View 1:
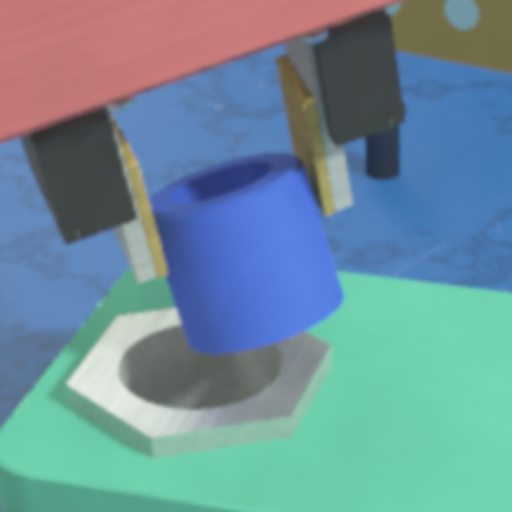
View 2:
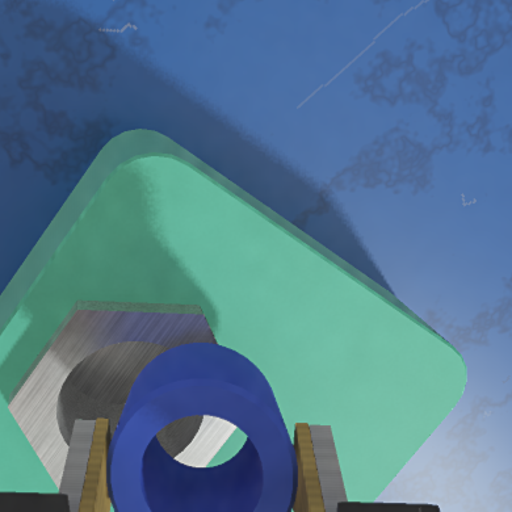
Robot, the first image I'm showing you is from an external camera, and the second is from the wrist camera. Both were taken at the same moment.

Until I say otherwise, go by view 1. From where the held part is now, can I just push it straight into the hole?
No. Tilt the held part's tail end 14° right and 12° towards the camera, pivoting on its leading end. Shift the held part 13.0 mm left and 4.2 mm towards the camera. Then slide it straight in.
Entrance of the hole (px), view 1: (200, 364)
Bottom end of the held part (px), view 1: (265, 318)
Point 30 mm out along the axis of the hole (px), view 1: (189, 224)
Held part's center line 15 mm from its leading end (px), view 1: (242, 245)
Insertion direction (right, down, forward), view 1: [0.03, 0.83, 0.56]
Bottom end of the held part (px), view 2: (201, 418)
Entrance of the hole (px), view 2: (131, 409)
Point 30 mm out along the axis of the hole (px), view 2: (146, 510)
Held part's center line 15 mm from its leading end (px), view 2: (201, 446)
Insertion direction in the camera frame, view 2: [-0.13, -0.27, 0.95]
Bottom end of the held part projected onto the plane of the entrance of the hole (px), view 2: (195, 400)
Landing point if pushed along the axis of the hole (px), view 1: (267, 348)

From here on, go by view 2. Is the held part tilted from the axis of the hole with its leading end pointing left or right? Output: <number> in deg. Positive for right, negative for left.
7
